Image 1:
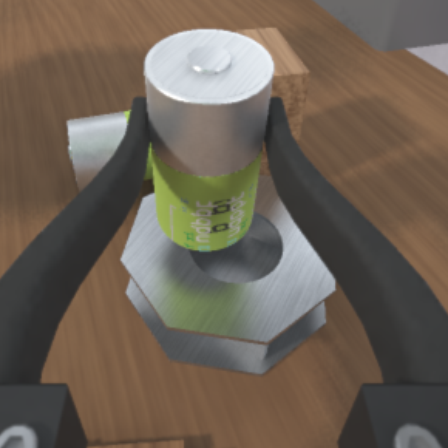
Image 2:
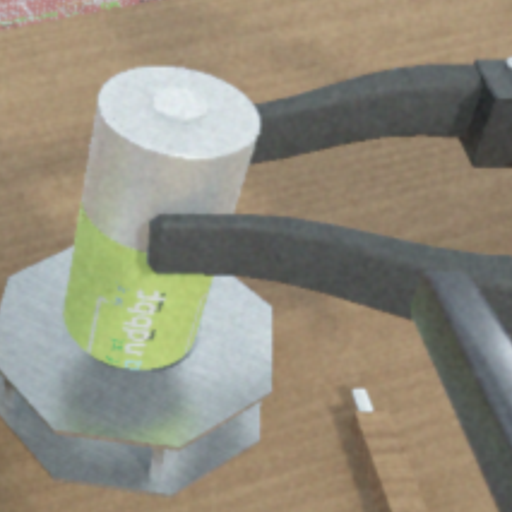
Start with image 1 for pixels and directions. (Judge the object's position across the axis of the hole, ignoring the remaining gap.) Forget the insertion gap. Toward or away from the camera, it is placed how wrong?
Too far away from the camera
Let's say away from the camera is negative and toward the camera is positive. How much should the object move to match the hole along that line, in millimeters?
+3 mm
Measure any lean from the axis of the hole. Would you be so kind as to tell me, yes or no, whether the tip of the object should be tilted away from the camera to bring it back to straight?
No
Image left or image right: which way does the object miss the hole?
Image left
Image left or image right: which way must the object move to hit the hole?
Image right
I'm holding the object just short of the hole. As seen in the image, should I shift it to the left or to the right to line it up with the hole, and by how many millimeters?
To the right, 11 mm
